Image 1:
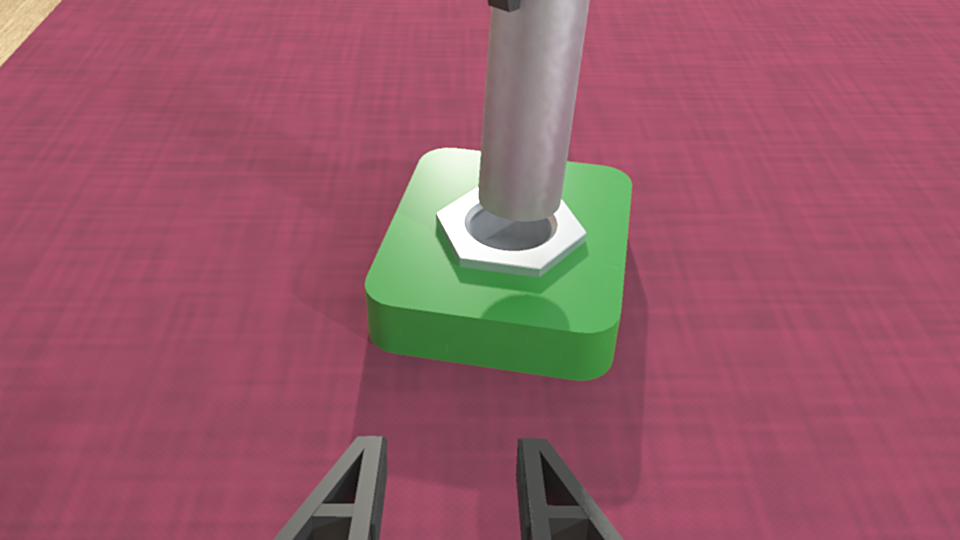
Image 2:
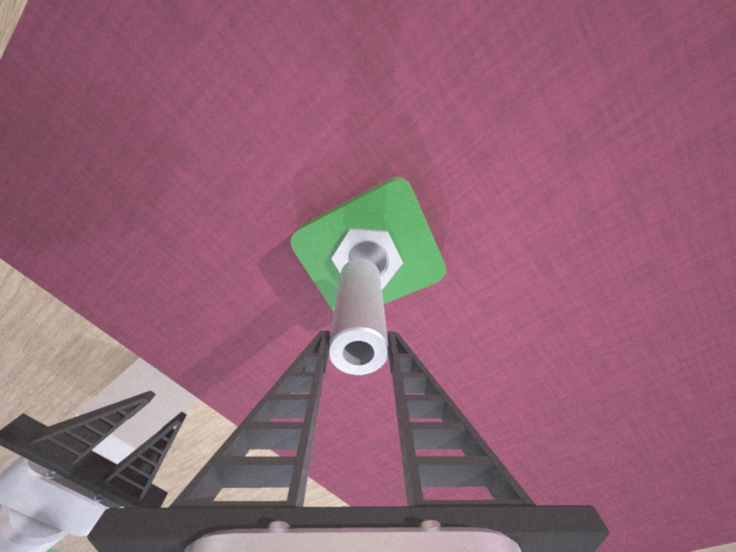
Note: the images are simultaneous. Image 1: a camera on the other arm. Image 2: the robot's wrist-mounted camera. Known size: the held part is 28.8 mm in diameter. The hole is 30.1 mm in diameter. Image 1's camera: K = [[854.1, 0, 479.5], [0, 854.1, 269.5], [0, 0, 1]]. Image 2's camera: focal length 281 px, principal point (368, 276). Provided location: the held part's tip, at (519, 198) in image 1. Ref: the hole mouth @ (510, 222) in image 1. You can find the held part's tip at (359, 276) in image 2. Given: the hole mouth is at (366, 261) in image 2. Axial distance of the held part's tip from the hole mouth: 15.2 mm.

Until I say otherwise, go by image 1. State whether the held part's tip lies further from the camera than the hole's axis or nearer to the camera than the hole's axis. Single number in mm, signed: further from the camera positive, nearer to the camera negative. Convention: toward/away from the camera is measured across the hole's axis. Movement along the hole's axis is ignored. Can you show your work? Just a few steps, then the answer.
Image 1: leading end at (519, 198), hole at (510, 222)
Image 2: leading end at (359, 276), hole at (366, 261)
Let g be the gap along the axis, d the offset away from image 1's camera, and s the offset to the right in image 1
s ≈ 2.5 mm
In image 1 it looks 8.3 mm out along the axis: 0.81 g + 0.59 d = 8.3
In image 2 it looks 11.8 mm out along the axis: 0.4 g - 0.61 d + 0.69 s = 11.8
Solving: g = 15.1 mm, d = -6.6 mm
Final answer: -6.6

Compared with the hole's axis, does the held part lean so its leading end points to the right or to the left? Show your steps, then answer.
Leading end at (519, 198)
50 mm back along its center line: (533, 60)
If it were straight, that would be at (527, 63)
The difference has a component of 6.5 px to the right
At about 3.25 px/mm, that's 6.5 / 3.25 = 2.0 mm
Its back end leans asin(2.0 / 50) = 2° that way, so its leading end points to the left
Final answer: Left

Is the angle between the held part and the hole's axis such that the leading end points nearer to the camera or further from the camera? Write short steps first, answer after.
If it were straight, the held part would be seen about 56° from end-on
It's seen about 59° from end-on
Its back end leans 59 - 56 = 3° further from the camera, so its leading end points nearer to the camera
Final answer: Nearer
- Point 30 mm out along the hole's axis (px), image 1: (514, 150)
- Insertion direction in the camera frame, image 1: [-0.02, 0.77, 0.63]
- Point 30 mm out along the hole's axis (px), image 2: (364, 278)
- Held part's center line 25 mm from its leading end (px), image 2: (359, 293)
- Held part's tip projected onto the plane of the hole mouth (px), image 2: (361, 268)
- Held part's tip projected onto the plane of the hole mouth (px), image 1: (517, 233)

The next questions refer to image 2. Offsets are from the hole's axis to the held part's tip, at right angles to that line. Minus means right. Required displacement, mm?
-3.2 mm

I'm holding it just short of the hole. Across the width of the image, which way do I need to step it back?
To the right.

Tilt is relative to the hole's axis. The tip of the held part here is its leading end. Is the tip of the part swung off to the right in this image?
No.

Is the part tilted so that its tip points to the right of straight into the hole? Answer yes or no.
no

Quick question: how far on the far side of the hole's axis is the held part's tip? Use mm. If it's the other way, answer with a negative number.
6.4

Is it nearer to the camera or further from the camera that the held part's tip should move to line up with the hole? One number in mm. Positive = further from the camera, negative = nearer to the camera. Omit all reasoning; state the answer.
-6.4
